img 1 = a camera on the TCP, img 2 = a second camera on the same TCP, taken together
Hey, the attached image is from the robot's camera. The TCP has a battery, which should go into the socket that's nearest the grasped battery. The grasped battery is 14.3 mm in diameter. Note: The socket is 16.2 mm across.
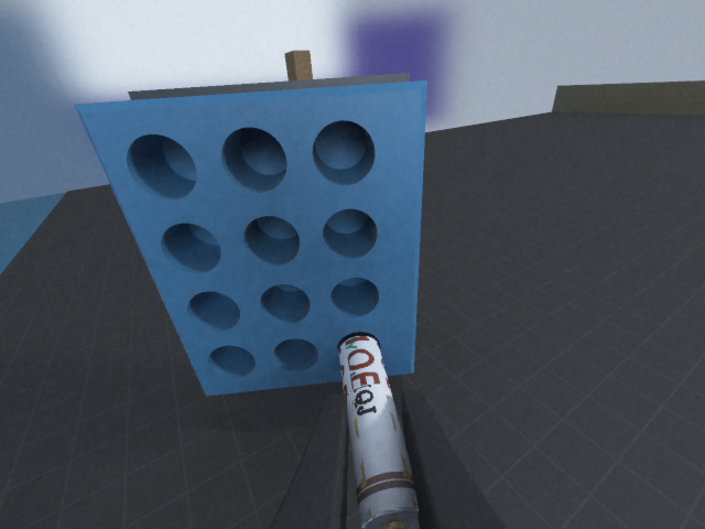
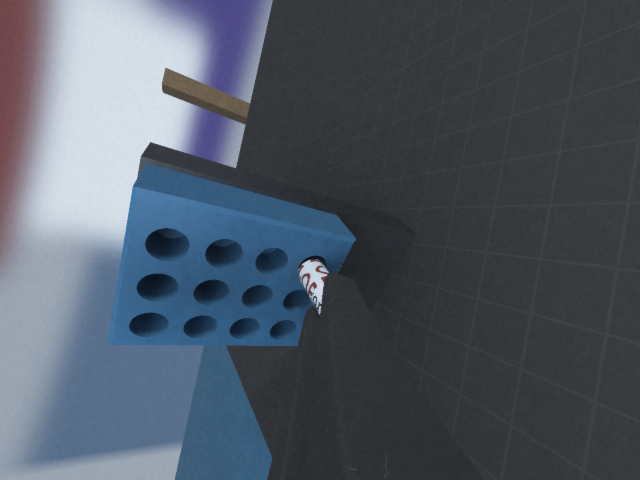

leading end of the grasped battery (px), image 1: [358, 349]
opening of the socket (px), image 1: [358, 348]
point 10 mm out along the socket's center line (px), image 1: [361, 370]
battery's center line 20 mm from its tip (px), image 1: [368, 400]
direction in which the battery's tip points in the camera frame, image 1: [-0.15, -0.52, 0.84]
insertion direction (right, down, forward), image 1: [-0.09, -0.48, 0.87]
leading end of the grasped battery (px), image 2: [310, 270]
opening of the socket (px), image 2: [312, 268]
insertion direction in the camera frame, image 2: [-0.33, -0.50, 0.80]
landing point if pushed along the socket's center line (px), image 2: [309, 267]
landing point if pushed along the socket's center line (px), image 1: [358, 344]

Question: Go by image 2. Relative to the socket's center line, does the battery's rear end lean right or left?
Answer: right

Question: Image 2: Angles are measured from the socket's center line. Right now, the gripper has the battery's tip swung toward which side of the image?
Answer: Left

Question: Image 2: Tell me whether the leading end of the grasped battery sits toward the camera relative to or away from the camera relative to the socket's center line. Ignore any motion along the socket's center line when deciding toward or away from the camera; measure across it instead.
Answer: toward
